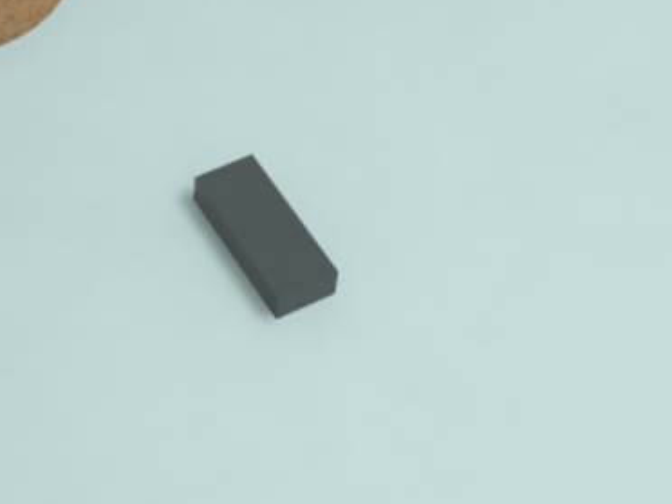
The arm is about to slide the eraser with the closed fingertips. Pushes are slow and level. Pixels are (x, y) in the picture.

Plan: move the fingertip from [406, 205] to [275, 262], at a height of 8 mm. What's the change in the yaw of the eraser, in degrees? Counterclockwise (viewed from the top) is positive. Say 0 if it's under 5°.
-34
